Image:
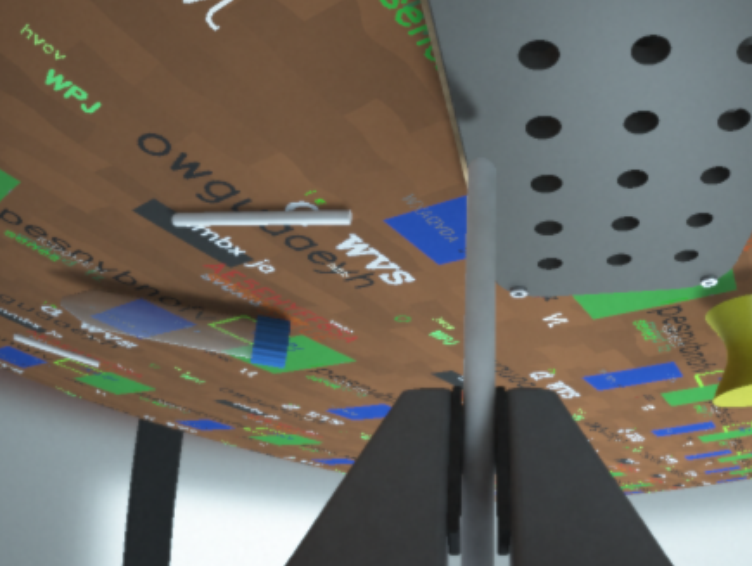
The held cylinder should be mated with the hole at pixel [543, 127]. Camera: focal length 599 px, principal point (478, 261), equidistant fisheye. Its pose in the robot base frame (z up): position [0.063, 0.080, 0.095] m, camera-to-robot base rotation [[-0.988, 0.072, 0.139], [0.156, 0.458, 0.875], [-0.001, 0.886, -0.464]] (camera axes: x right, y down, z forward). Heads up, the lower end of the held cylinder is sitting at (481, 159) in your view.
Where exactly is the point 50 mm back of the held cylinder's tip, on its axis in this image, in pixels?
(478, 508)

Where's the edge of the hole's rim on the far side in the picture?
(543, 139)

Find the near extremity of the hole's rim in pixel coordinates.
(543, 115)

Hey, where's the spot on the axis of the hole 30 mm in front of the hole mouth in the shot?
(556, 307)

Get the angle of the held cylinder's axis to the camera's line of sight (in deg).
55.2°

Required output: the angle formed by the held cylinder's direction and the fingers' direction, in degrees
27.5°

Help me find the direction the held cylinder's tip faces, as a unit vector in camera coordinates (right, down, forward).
[0.01, -0.91, 0.42]

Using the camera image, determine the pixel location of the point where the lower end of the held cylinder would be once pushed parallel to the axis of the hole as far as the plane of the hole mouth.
(481, 134)

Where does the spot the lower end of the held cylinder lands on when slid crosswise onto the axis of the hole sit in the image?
(545, 153)

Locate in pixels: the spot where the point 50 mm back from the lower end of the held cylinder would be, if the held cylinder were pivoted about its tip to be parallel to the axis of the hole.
(482, 507)

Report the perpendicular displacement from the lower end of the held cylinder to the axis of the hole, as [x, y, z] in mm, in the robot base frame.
[-9.7, -0.2, 0.0]

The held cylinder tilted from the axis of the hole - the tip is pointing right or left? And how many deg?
Right, 0.7°

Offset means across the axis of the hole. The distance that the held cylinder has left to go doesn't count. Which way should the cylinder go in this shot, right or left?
It should go right.

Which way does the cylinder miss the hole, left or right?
left

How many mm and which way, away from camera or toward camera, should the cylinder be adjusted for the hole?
1.0 mm toward the camera.

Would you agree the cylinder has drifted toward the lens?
No

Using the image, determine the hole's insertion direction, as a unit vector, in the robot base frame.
[0.00, 0.00, -1.00]

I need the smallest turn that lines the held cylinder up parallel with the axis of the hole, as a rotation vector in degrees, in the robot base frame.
[2, -1, 0]

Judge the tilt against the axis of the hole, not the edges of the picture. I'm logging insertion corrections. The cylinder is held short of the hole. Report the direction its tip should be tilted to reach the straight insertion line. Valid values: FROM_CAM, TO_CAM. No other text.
FROM_CAM

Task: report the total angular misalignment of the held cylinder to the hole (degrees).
2.6°
